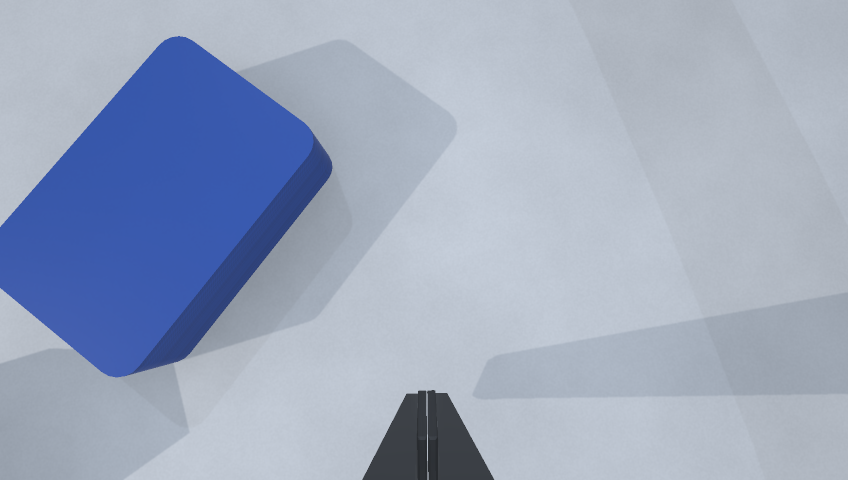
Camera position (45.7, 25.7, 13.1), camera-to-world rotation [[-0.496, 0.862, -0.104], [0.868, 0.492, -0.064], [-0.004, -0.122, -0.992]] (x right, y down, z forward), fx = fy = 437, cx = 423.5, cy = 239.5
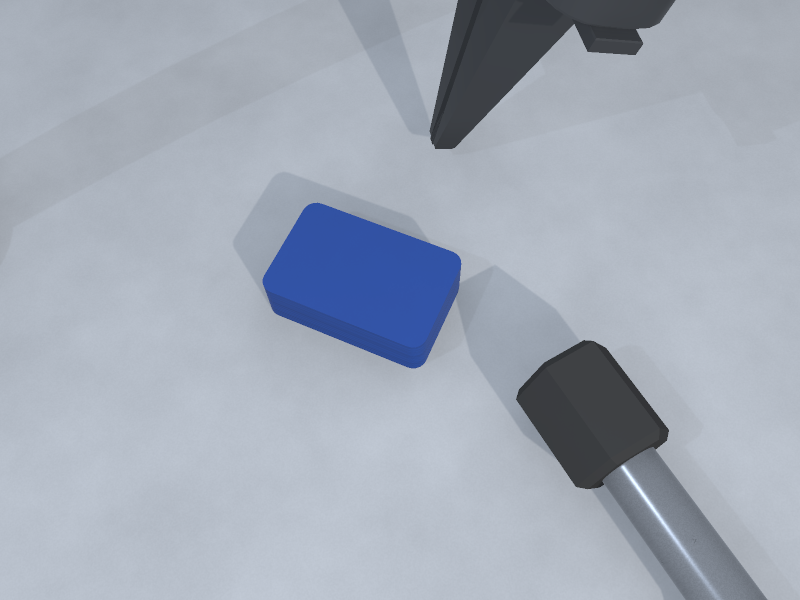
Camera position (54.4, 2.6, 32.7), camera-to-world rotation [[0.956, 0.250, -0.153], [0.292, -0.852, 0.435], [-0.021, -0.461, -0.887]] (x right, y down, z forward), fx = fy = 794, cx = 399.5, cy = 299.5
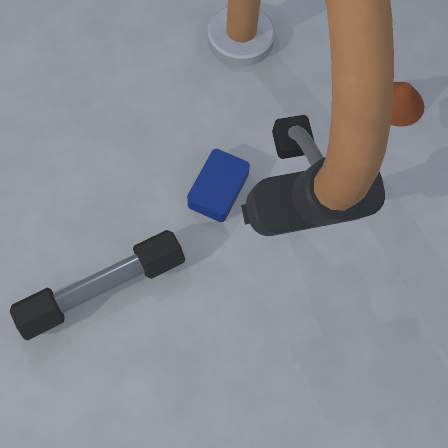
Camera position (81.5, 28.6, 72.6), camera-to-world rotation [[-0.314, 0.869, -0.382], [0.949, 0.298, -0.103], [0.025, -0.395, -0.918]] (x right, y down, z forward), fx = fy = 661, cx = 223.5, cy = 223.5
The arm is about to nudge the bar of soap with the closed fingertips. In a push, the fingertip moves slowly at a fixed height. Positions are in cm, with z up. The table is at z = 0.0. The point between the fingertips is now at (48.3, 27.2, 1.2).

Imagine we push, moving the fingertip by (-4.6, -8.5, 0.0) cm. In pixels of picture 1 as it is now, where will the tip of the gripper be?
(247, 107)

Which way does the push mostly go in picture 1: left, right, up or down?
up

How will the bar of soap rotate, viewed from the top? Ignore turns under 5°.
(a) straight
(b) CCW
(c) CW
b
